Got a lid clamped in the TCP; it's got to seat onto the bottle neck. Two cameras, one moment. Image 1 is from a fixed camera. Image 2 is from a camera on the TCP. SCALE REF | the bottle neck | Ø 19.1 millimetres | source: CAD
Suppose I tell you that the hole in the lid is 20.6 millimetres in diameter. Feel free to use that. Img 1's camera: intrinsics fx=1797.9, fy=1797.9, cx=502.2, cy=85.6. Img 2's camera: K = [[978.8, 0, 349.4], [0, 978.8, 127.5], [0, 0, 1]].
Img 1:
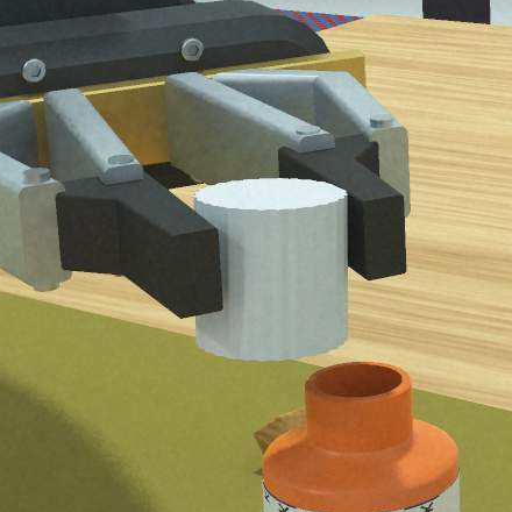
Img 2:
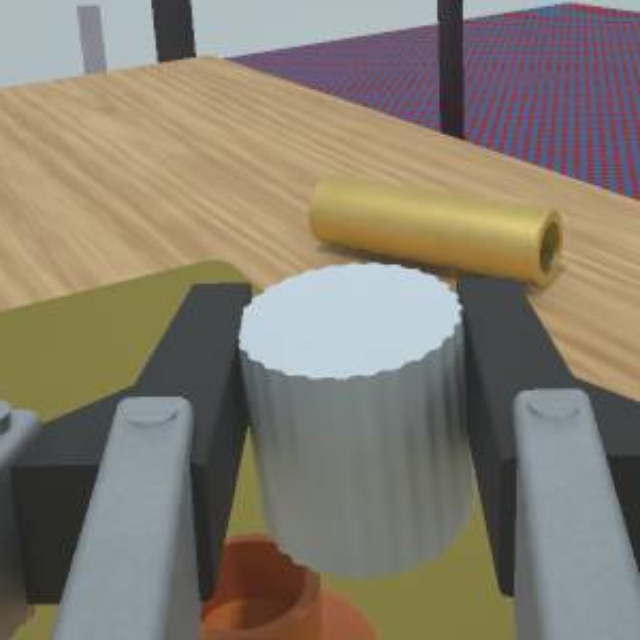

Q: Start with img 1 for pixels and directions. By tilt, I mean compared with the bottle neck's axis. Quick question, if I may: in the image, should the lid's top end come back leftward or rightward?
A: It should come back 2° leftward.

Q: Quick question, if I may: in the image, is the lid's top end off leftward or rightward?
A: It is off 2° rightward.

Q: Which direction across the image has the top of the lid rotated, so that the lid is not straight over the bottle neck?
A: Right

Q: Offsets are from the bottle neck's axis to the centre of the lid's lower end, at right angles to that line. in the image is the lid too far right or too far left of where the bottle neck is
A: too far left

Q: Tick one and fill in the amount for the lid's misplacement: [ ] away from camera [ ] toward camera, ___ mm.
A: Toward camera, 6.5 mm

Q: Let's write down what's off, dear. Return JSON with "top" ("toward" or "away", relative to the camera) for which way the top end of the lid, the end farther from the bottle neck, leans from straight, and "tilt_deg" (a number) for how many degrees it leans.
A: {"top": "away", "tilt_deg": 4}
